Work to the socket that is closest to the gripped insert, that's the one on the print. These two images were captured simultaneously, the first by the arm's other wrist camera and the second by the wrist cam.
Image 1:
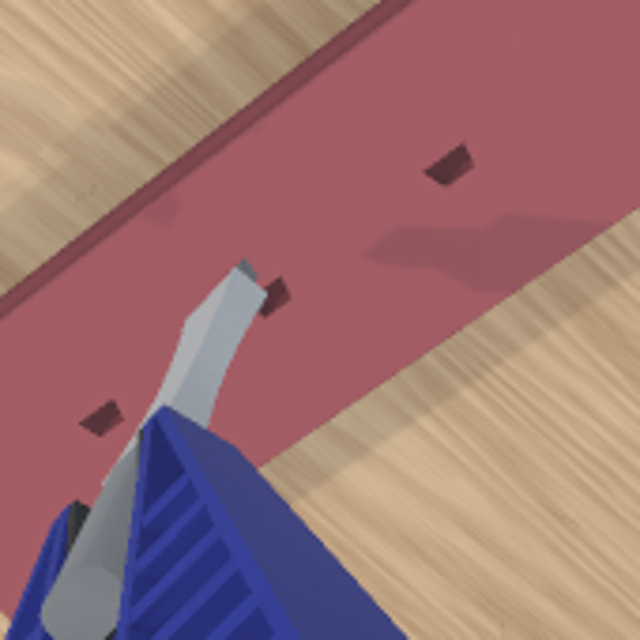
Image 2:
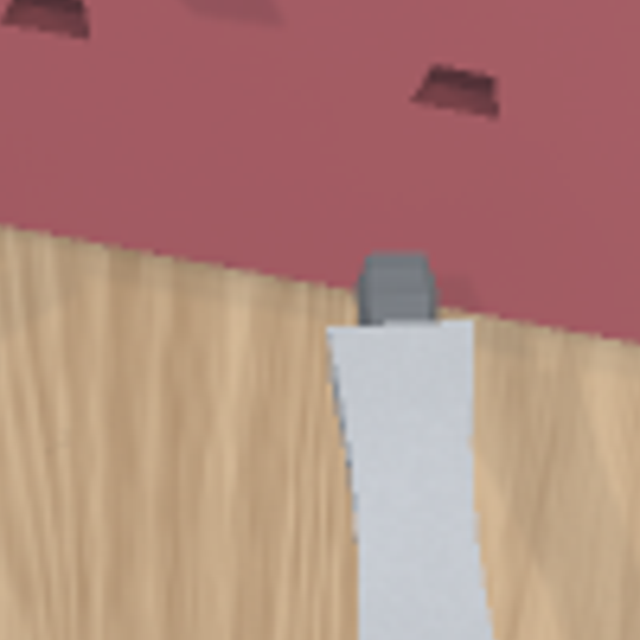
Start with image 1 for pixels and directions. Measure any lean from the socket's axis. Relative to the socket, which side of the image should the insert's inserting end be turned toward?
Left
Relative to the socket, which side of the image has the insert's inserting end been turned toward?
Right
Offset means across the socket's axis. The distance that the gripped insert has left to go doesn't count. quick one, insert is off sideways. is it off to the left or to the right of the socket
to the left
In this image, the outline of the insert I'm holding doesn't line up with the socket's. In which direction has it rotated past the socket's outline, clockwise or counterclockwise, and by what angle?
Counterclockwise, 11.8°.
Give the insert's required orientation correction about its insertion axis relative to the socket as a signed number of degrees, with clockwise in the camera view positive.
11.8°
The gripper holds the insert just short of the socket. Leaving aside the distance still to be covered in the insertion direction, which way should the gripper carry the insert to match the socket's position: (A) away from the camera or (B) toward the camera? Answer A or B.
A
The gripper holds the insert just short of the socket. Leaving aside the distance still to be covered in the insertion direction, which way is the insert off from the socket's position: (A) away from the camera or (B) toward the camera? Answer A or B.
B
